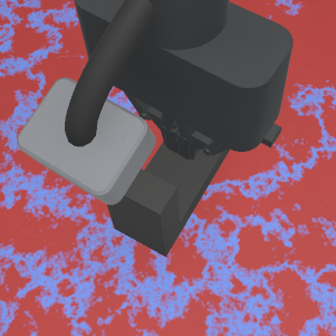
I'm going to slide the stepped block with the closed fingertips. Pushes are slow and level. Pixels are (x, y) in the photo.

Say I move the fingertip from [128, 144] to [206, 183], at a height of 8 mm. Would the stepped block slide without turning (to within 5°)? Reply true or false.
false
